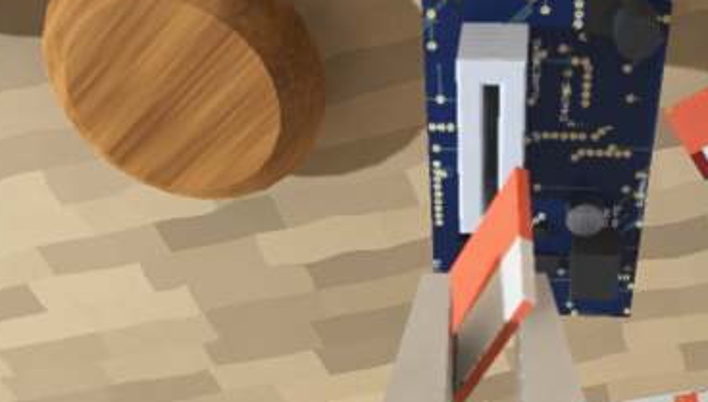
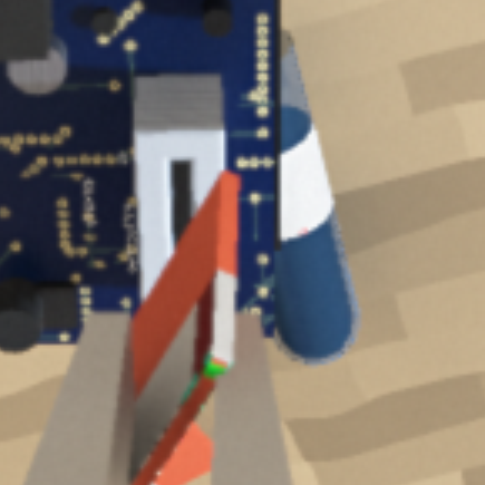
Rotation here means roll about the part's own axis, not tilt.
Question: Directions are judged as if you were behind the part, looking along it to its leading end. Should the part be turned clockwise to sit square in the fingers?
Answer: No
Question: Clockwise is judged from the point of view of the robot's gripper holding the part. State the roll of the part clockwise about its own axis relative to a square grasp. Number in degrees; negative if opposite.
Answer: 27
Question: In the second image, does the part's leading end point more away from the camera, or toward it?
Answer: Away
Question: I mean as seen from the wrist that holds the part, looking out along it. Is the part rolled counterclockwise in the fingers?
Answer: No
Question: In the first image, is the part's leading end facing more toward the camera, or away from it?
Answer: Away
